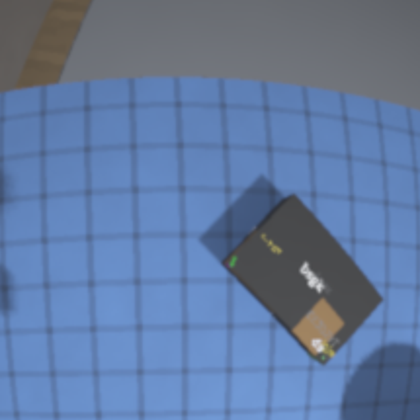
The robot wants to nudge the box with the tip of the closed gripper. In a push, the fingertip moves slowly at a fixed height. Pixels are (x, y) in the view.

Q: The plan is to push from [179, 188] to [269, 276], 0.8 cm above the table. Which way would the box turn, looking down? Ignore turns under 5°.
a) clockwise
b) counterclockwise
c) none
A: b
